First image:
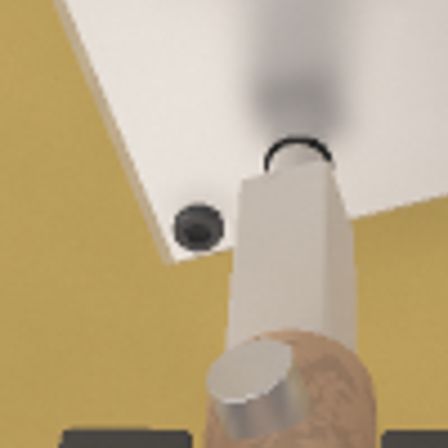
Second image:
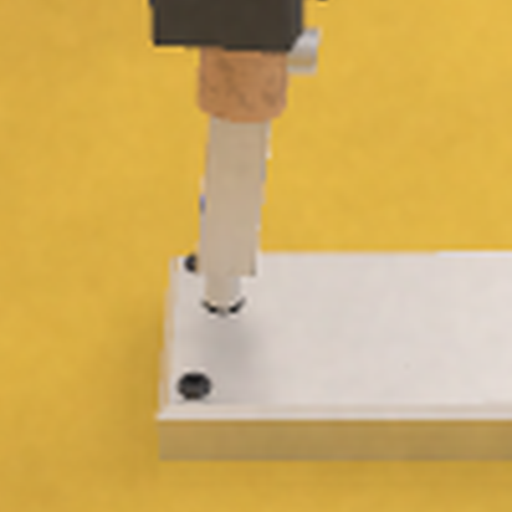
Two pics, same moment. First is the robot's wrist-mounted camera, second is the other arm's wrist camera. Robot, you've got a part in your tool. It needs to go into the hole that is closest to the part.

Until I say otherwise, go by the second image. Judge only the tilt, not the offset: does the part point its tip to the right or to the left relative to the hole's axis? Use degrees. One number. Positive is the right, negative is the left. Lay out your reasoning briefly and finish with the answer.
Tip at (222, 300)
30 mm back along its center line: (237, 135)
If it were straight, that would be at (218, 135)
The difference has a component of 18.7 px to the right
At about 6.53 px/mm, that's 18.7 / 6.53 = 2.9 mm
Its back end leans asin(2.9 / 30) = 6° that way, so its tip points to the left
=> -6
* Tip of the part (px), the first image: (298, 168)
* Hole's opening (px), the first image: (298, 164)
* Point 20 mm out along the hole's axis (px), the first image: (301, 300)
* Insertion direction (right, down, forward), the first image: [-0.01, -0.44, 0.90]
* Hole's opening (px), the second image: (223, 302)
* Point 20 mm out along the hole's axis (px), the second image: (221, 195)
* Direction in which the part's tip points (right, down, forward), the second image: [-0.05, 0.82, 0.57]
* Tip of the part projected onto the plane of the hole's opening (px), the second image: (222, 302)
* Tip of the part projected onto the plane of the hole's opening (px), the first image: (298, 165)
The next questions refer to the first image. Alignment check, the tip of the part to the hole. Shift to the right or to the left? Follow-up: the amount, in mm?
0.0 mm
